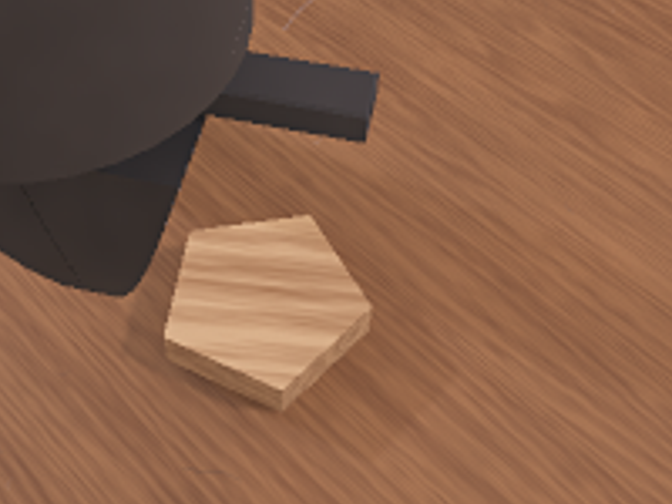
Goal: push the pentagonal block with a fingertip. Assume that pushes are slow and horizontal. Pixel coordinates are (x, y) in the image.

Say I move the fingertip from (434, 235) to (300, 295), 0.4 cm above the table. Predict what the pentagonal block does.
It slides along with almost no turn.
